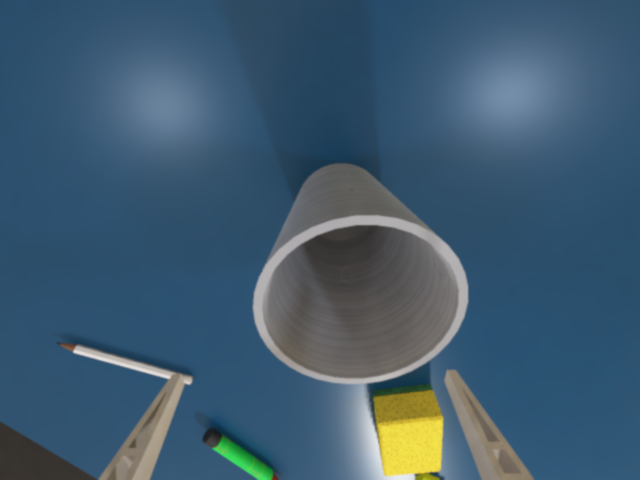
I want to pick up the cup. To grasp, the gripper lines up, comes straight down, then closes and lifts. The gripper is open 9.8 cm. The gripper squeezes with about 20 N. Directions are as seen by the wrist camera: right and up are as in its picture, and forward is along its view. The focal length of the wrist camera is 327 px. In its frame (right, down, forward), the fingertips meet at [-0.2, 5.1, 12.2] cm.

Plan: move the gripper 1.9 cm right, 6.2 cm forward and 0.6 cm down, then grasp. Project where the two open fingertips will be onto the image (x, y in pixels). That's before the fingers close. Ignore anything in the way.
[264, 342] and [437, 339]

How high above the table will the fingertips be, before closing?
7.3 cm

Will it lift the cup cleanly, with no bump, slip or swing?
No.
